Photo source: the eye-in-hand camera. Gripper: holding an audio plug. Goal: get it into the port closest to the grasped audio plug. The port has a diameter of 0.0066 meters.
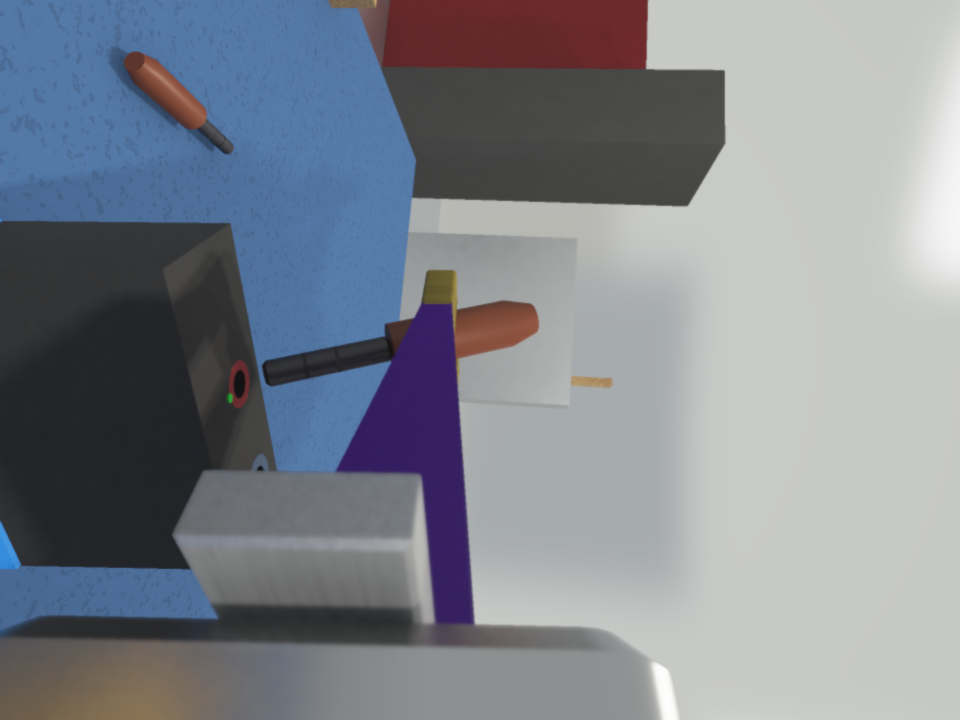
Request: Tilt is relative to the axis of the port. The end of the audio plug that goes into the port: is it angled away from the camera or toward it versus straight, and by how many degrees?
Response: Toward the camera, 17°
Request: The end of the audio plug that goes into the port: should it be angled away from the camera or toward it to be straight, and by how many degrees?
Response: Away from the camera, 17°
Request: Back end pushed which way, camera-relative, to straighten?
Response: Toward the camera.
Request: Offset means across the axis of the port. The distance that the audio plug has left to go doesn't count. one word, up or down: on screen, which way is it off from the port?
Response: up
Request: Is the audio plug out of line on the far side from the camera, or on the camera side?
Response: On the far side from the camera, 3 mm.
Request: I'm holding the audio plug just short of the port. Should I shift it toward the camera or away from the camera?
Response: I should shift it toward the camera.
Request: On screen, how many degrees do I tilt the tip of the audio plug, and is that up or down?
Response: 14°, up
